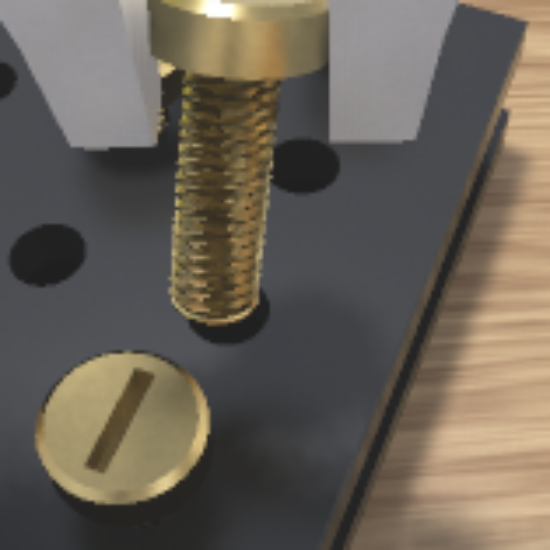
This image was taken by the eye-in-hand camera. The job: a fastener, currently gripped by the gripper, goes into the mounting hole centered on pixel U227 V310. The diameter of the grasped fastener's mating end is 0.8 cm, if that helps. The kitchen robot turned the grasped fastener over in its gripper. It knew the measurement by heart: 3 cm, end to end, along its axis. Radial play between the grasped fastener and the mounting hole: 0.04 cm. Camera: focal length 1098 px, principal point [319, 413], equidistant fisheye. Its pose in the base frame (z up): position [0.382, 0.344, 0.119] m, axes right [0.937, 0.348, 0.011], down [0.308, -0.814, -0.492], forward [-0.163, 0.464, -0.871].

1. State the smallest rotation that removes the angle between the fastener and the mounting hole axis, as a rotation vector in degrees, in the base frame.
[21, 1, 0]

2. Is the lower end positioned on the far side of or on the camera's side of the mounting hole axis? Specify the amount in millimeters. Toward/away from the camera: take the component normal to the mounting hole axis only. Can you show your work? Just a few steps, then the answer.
Lower end at [213, 300], mounting hole at [227, 310]
Gap along the axis ≈ 13.5 mm
Pushed straight in, it lands at [222, 378]
Its miss has a component of 67.6 px towards the camera
Scale that way ≈ 8.14 px/mm
Offset = 67.6 / 8.14 = 8.3 mm
Final answer: camera's side, 8.3 mm

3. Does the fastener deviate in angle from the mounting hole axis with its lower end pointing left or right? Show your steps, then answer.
Lower end at [213, 300]
20 mm back along its center line: [230, 98]
If it were straight, that would be at [195, 148]
The difference has a component of 41.0 px right
At about 12.84 px/mm, that's 41.0 / 12.84 = 3.2 mm
Its top leans asin(3.2 / 20) = 9° that way, so its lower end points left
Final answer: left

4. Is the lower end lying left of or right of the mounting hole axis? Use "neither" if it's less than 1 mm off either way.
left

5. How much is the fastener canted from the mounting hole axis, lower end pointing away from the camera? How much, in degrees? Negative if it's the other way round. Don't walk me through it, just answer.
-19

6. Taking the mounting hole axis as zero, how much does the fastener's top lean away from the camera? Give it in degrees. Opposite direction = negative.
+19

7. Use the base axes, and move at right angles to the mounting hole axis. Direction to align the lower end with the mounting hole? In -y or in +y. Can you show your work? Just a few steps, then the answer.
Move right ≈ 1.3 mm, along [0.88, 0.48, 0.00]
Move away from the camera ≈ 8.3 mm, along [-0.48, 0.88, 0.00]
y: 1.3 × 0.48 + 8.3 × 0.88 = 7.9 mm
Final answer: +y

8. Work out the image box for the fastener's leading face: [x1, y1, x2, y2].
[170, 277, 255, 325]

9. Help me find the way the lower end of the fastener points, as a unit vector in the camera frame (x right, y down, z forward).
[-0.12, 0.76, 0.64]
